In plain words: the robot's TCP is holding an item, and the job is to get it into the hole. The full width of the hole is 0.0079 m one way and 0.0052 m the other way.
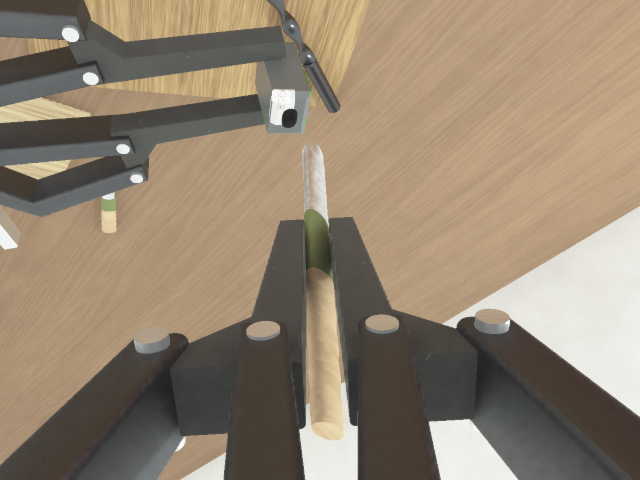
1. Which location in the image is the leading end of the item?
(312, 151)
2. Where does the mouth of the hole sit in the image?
(289, 118)
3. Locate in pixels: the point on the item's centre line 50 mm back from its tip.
(321, 304)
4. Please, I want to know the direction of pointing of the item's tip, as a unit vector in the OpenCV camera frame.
[-0.05, -0.80, 0.60]
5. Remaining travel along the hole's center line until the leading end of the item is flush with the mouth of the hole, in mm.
27.6 mm
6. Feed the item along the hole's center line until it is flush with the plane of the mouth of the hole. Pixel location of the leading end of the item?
(294, 93)
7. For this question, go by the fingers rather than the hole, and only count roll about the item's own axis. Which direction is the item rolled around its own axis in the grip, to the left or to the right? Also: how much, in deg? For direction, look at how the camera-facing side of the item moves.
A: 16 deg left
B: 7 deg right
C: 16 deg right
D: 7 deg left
A
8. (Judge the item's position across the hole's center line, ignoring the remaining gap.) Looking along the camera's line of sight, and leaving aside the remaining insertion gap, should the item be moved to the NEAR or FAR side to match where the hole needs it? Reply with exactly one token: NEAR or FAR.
FAR
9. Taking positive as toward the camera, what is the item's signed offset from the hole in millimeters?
+8.8 mm
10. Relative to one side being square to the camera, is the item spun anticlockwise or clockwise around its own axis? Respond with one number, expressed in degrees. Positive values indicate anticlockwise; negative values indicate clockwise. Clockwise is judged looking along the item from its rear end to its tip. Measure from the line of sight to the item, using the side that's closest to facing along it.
16
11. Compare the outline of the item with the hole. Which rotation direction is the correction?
Clockwise
